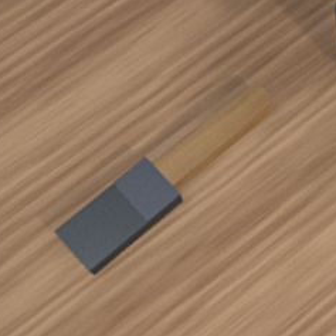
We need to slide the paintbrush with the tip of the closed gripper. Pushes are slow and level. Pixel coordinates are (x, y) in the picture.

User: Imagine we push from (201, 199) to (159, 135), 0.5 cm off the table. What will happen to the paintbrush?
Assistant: It slides, and turns counterclockwise by about 30° (seen from above).
